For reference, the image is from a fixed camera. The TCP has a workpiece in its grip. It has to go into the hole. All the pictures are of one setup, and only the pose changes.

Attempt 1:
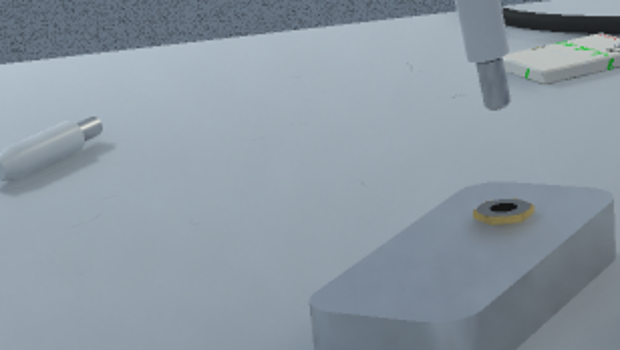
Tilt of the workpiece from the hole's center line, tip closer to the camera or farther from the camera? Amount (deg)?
farther, 2°

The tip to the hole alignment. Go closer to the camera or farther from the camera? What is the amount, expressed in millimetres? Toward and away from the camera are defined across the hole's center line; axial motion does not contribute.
farther, 1.7 mm
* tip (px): [498, 107]
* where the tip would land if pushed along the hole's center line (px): [504, 210]
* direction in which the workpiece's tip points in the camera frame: [0.22, 0.87, 0.45]
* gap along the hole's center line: 22.0 mm

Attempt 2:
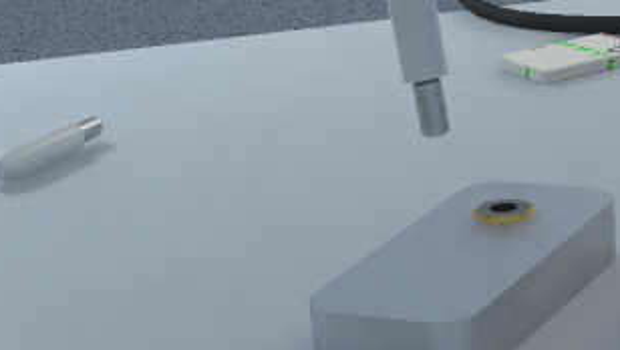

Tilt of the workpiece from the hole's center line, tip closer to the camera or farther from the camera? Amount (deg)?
closer, 8°

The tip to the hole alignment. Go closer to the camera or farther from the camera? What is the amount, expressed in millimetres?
farther, 29.6 mm
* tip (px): [436, 135]
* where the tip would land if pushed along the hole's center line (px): [446, 259]
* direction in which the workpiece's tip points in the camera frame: [0.20, 0.94, 0.29]
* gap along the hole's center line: 25.1 mm

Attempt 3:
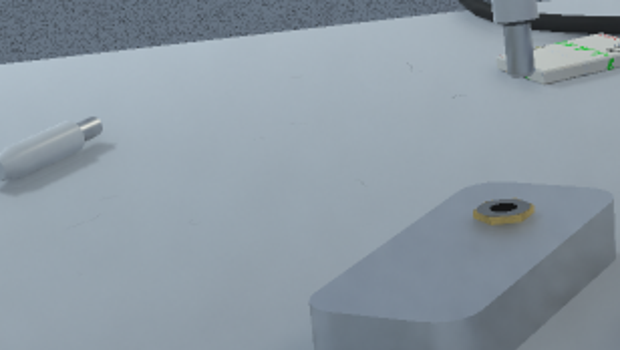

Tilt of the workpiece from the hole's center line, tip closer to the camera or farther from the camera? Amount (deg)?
closer, 10°

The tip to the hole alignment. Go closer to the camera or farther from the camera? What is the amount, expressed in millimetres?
farther, 7.8 mm
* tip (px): [521, 76]
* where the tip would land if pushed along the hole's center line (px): [529, 217]
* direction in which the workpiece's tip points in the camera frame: [0.13, 0.96, 0.26]
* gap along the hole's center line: 29.4 mm

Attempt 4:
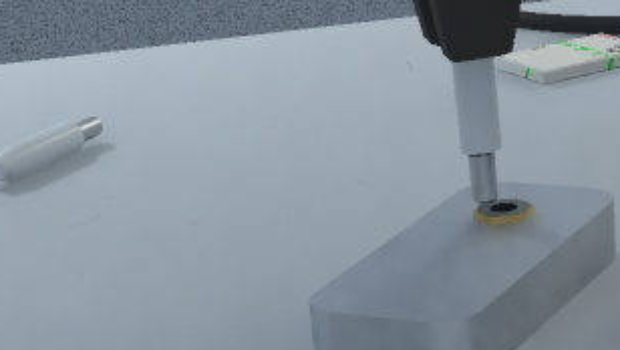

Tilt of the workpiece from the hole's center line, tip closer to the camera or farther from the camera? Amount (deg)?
closer, 6°

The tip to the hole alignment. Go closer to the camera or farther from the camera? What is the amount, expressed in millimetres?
farther, 0.7 mm
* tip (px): [485, 202]
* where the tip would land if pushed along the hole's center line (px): [486, 210]
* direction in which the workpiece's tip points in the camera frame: [0.12, 0.93, 0.34]
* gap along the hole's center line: 1.8 mm

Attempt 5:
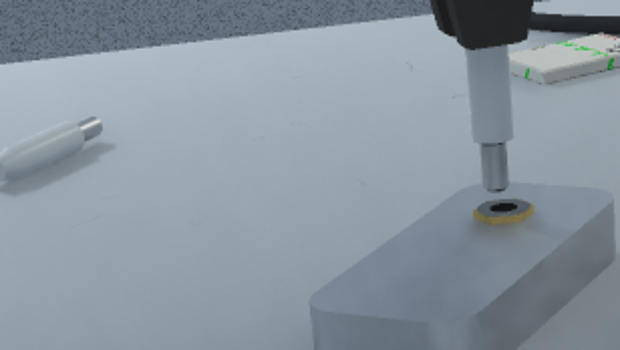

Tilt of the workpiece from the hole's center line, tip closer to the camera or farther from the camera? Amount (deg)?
closer, 1°

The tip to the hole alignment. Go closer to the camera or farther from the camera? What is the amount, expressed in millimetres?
closer, 1.6 mm
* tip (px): [496, 189]
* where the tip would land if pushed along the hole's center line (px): [497, 205]
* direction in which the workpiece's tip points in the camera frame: [0.10, 0.91, 0.41]
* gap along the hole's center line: 3.5 mm

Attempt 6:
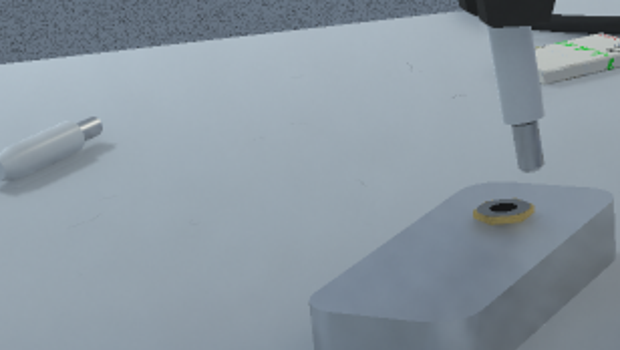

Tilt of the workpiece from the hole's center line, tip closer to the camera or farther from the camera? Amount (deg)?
closer, 1°

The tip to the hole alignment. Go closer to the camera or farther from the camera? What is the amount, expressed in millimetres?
closer, 1.4 mm
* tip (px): [532, 169]
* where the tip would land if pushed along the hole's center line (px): [533, 203]
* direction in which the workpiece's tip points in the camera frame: [0.19, 0.90, 0.39]
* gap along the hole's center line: 7.4 mm

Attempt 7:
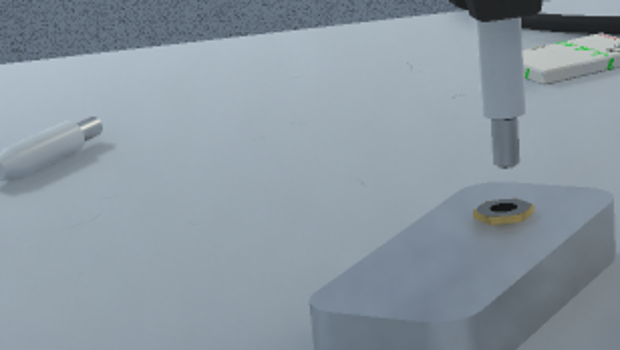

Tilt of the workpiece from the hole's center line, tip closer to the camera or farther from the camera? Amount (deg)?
0°

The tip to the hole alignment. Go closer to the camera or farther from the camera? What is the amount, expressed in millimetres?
farther, 4.0 mm
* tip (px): [506, 165]
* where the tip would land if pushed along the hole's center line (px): [509, 213]
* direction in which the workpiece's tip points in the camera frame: [0.09, 0.90, 0.43]
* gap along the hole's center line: 10.2 mm

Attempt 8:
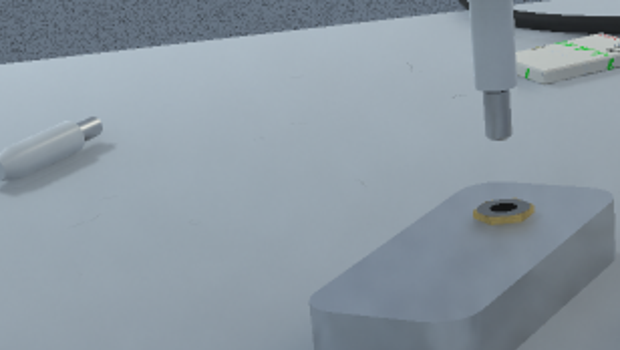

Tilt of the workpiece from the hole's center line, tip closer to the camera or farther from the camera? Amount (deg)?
0°

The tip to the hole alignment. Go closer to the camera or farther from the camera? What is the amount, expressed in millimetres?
0.0 mm
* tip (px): [499, 138]
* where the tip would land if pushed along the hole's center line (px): [503, 207]
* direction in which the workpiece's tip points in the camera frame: [0.09, 0.90, 0.43]
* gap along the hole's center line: 14.9 mm
